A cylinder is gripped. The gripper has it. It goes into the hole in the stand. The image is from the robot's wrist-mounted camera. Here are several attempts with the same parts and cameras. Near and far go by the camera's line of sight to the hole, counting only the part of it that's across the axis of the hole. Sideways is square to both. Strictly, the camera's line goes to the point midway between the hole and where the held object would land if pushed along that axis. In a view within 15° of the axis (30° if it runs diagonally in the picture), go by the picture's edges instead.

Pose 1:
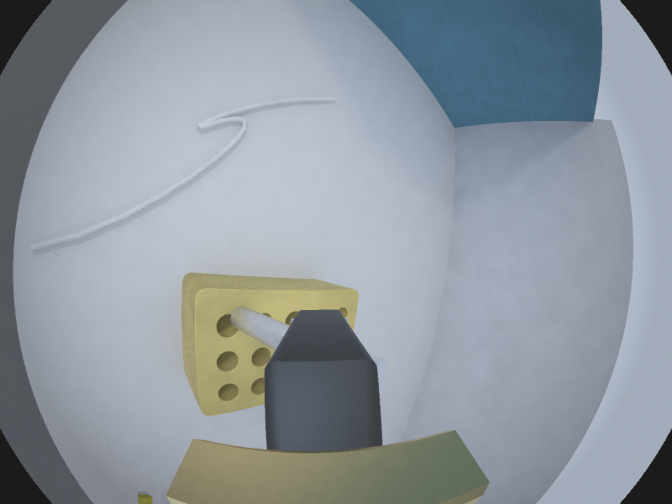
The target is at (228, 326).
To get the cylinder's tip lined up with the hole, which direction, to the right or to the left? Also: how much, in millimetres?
Left, 8.7 mm
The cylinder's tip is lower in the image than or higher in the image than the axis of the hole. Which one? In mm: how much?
Higher, 5.6 mm

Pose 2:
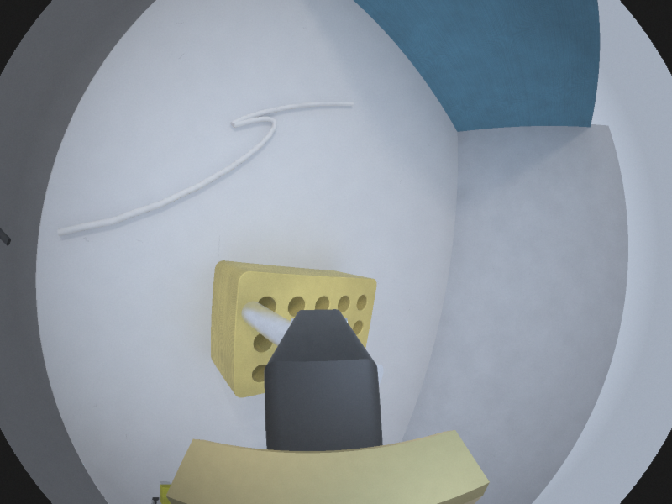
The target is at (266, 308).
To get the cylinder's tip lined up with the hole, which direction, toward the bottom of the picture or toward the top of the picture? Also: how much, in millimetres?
Up, 8.3 mm
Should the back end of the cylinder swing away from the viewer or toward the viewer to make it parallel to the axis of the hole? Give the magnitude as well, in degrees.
Toward, 3°
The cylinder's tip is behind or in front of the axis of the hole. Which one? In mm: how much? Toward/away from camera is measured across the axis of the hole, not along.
In front, 8.9 mm

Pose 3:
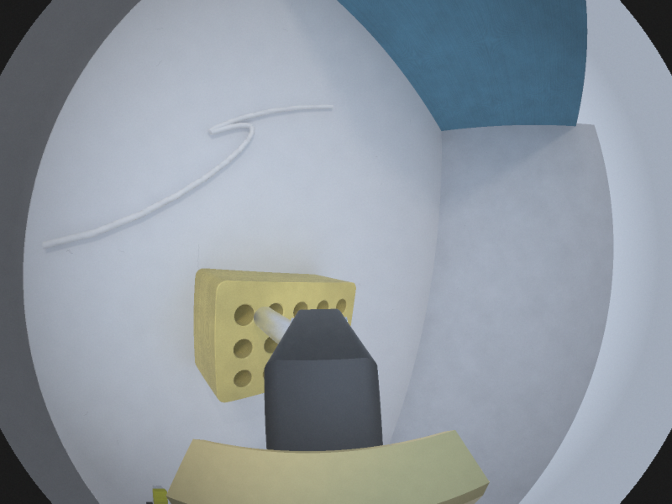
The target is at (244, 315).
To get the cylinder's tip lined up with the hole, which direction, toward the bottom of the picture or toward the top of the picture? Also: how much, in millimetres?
Down, 6.2 mm
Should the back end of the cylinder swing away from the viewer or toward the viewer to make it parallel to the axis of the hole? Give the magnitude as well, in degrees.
Away, 9°
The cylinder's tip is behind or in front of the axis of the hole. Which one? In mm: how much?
Behind, 6.8 mm

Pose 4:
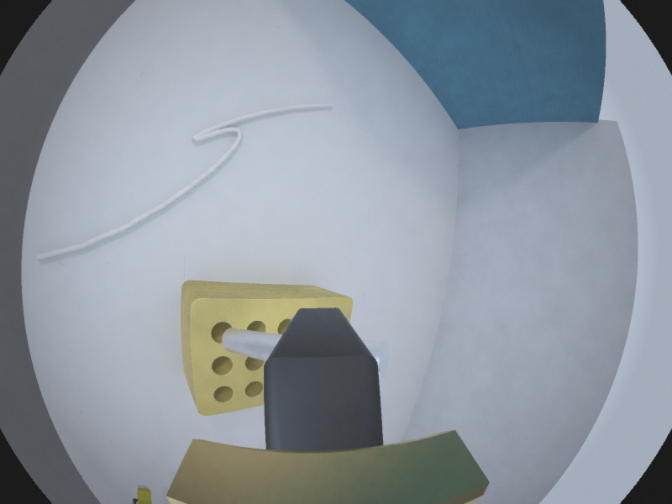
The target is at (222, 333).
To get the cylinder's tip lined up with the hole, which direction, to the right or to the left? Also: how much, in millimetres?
Left, 1.7 mm
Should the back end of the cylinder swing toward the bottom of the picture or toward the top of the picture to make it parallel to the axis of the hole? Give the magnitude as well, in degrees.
Down, 10°
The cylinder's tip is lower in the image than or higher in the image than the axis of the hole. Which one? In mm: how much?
Higher, 1.8 mm

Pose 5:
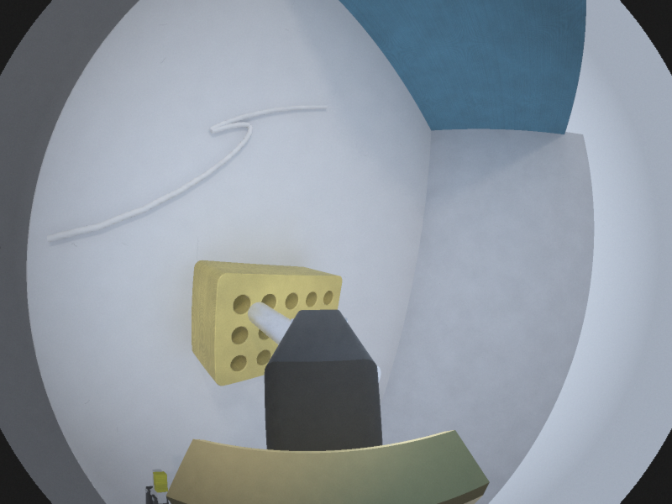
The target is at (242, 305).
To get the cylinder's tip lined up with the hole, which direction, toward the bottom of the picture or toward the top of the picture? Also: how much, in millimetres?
Down, 1.0 mm
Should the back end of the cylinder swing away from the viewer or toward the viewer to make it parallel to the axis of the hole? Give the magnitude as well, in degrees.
Away, 9°
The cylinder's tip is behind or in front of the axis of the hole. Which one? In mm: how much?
In front, 4.8 mm

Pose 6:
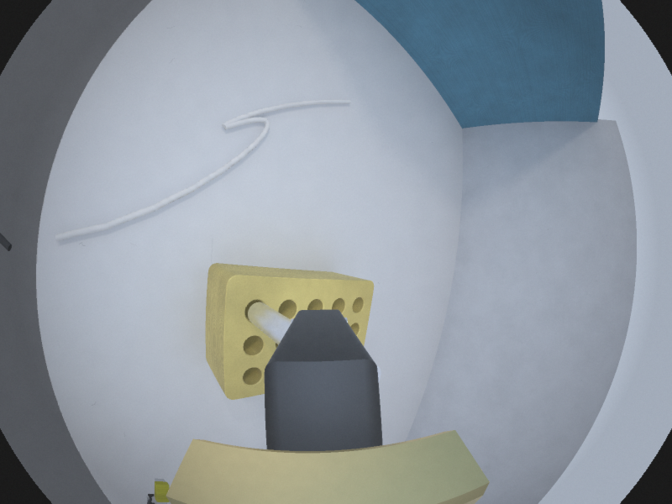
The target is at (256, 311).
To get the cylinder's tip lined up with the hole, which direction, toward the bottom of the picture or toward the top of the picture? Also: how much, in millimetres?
0.0 mm
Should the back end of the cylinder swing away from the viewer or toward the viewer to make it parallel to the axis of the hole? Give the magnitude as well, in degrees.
0°
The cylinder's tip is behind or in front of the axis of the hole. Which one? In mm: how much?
0.0 mm

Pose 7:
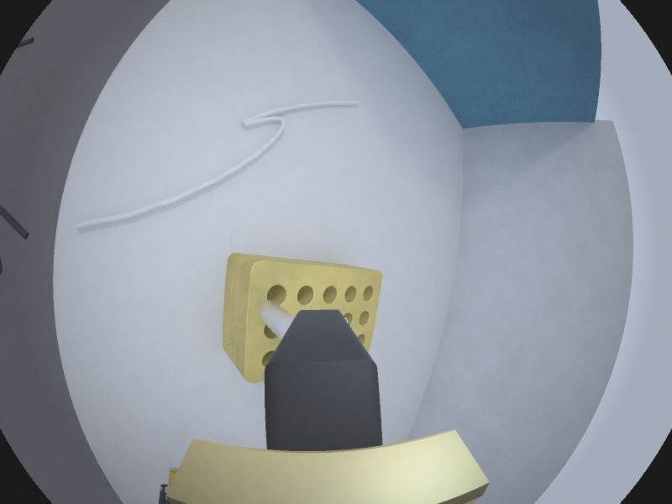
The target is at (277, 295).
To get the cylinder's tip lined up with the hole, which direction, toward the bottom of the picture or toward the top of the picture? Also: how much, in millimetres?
Up, 12.5 mm
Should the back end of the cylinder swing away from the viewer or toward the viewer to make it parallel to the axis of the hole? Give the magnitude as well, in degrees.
Away, 6°
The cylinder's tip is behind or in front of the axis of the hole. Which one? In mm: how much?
In front, 4.4 mm

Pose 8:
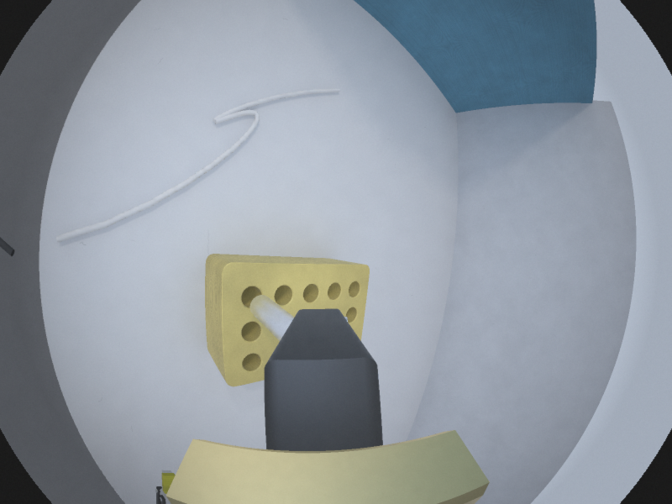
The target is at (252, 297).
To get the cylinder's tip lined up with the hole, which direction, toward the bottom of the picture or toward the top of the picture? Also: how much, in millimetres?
Up, 1.5 mm
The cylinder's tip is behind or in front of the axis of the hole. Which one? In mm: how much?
Behind, 3.1 mm
